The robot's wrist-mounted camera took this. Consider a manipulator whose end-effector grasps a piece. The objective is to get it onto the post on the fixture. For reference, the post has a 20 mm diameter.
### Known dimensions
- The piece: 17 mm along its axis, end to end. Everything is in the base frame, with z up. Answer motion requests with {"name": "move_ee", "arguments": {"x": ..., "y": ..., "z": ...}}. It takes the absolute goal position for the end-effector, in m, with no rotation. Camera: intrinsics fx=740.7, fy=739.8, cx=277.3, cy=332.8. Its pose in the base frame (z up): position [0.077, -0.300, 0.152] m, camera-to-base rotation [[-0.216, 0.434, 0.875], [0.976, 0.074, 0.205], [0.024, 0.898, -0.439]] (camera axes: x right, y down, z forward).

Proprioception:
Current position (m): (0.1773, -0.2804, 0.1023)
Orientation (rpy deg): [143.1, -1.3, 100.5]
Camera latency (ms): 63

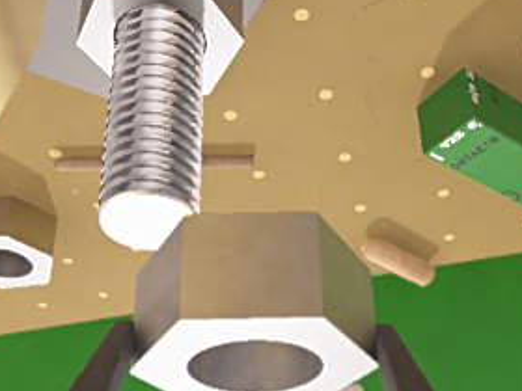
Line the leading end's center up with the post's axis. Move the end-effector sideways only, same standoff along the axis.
{"name": "move_ee", "arguments": {"x": 0.1992, "y": -0.2966, "z": 0.1023}}

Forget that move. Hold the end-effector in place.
{"name": "move_ee", "arguments": {"x": 0.1773, "y": -0.2804, "z": 0.1023}}

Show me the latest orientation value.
[143.1, -1.3, 100.5]
